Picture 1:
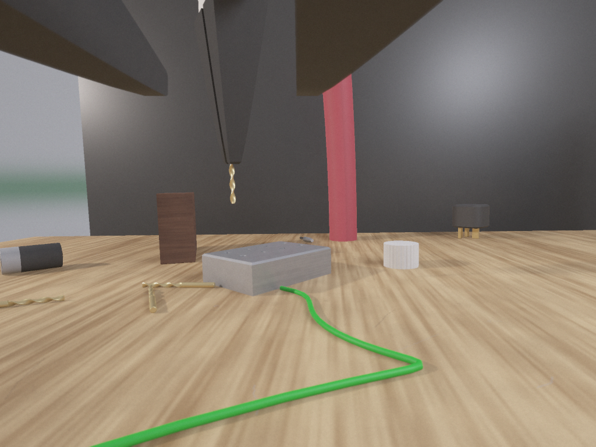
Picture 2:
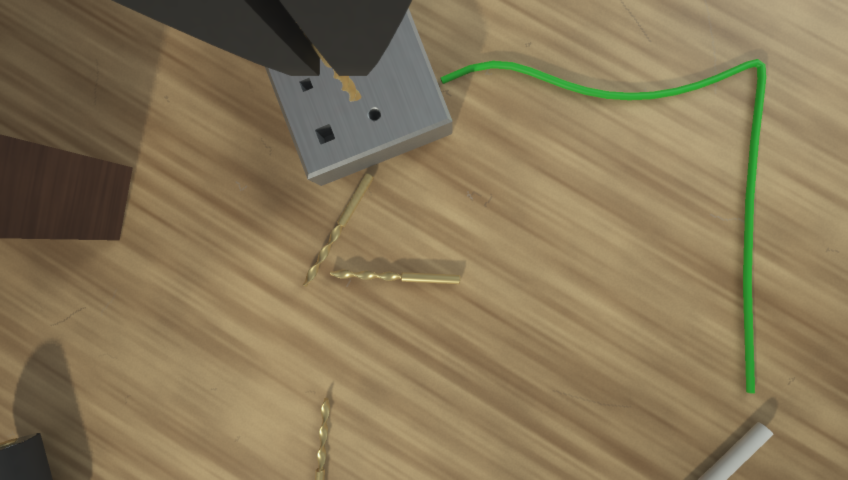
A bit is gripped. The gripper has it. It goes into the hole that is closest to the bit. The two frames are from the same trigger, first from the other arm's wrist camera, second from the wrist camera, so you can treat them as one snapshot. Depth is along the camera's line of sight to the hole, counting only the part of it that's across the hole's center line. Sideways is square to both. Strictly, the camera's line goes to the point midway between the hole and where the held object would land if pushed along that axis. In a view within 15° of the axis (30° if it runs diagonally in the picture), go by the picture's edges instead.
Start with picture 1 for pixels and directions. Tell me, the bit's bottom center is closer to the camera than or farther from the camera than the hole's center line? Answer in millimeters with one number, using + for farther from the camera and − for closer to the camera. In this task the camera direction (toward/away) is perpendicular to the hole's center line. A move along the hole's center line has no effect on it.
-2
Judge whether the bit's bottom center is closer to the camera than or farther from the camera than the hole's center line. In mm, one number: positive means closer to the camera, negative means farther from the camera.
2
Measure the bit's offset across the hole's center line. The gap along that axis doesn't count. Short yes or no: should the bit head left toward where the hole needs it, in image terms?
No
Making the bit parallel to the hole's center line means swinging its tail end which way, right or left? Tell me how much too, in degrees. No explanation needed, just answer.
0 degrees
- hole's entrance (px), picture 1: (242, 255)
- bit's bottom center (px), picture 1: (233, 203)
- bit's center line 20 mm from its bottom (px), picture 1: (232, 177)
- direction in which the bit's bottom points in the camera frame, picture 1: [0.02, 1.00, 0.09]
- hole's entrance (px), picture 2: (374, 114)
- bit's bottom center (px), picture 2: (355, 98)
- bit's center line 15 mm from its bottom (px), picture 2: (345, 83)
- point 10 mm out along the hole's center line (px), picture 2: (370, 107)
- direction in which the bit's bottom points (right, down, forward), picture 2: [0.06, 0.00, 1.00]
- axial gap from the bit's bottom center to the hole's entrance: 42 mm
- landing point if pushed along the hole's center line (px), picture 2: (374, 128)
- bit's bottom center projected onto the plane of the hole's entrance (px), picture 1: (235, 256)
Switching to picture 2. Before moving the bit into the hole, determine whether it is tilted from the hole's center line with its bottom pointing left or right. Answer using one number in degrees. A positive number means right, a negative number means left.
0
